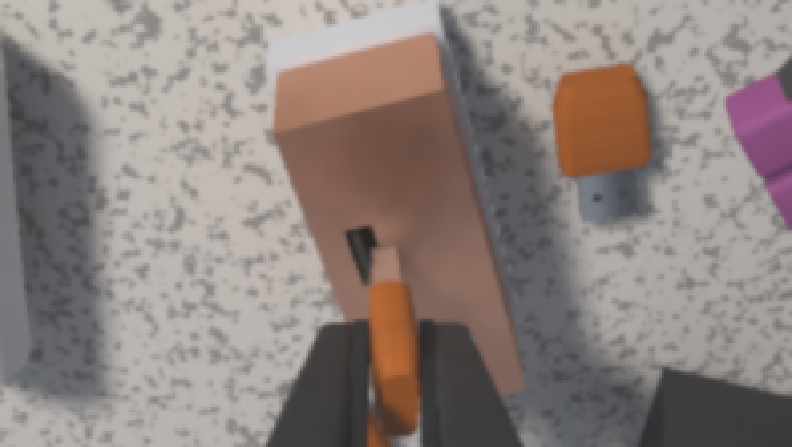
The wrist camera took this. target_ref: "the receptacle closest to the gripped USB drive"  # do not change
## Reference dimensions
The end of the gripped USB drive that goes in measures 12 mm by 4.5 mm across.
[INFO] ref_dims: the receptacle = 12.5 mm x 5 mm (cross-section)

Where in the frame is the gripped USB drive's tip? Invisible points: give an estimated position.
(383, 274)

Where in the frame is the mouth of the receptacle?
(367, 256)

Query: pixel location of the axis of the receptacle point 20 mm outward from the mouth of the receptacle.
(370, 331)

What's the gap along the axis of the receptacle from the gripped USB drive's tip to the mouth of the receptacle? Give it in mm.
0 mm

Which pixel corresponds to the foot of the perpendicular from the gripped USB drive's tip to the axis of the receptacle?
(367, 257)

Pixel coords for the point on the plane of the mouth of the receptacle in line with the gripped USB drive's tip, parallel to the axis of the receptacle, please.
(383, 272)

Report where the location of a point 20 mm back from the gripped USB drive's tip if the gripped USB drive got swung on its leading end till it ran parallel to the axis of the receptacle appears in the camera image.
(387, 350)

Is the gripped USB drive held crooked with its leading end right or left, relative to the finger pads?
Left

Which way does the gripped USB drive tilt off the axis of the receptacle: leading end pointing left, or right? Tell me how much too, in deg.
3 degrees left

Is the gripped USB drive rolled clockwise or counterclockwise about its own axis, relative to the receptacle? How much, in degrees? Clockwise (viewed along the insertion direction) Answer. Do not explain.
15 degrees clockwise

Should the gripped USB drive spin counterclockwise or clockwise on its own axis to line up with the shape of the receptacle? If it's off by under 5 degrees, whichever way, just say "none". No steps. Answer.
Counterclockwise

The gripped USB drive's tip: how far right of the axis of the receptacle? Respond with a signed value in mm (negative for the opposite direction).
3

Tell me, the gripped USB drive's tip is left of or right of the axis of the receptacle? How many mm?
3 mm right

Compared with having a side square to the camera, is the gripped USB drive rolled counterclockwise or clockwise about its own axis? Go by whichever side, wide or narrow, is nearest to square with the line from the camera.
Clockwise

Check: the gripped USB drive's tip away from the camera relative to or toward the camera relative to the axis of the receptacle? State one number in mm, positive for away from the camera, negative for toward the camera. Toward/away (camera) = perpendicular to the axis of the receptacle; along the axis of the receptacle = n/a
4

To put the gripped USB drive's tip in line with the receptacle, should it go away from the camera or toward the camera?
Toward

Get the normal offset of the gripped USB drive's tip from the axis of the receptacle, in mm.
5
